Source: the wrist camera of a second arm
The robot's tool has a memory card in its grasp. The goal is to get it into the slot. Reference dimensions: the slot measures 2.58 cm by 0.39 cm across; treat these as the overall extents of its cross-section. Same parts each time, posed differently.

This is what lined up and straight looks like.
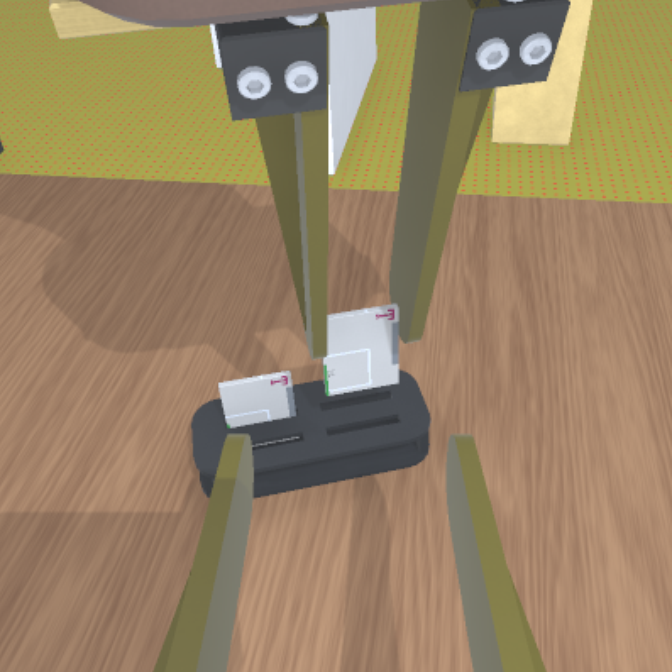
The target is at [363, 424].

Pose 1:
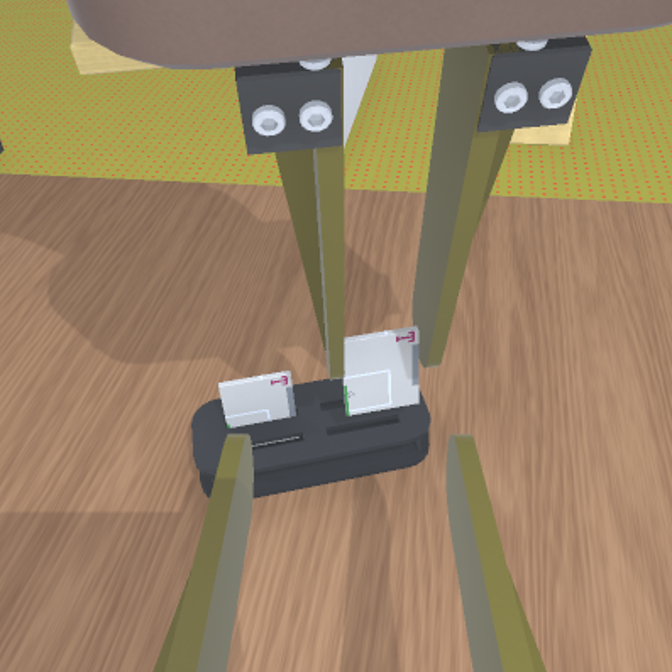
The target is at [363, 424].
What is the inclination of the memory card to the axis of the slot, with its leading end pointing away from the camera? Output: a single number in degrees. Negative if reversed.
0

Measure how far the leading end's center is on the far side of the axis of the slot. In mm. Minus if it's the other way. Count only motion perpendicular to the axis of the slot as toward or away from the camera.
-3.8
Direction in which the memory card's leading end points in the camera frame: [0.06, 0.76, 0.64]
